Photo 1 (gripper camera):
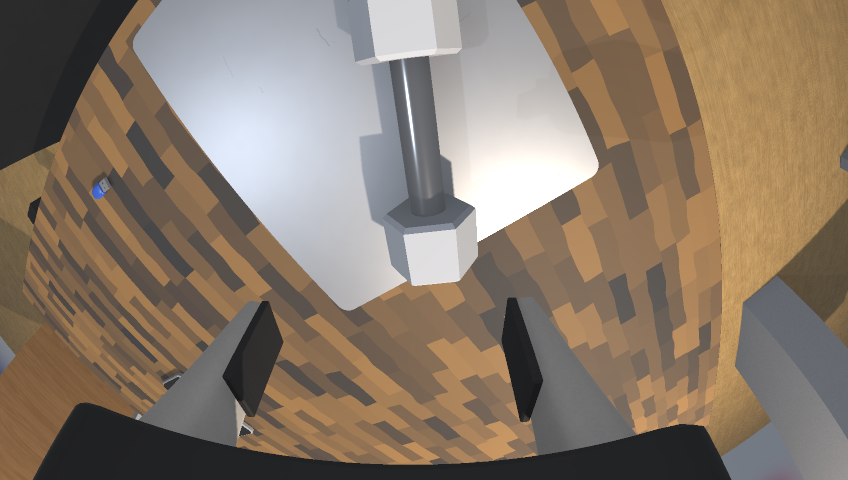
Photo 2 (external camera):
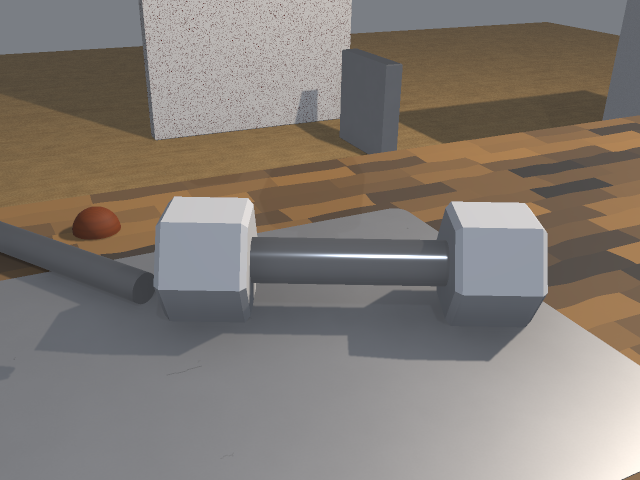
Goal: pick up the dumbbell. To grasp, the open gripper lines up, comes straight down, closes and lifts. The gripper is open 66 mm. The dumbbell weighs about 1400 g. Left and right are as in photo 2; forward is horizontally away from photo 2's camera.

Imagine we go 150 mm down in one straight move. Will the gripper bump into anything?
No
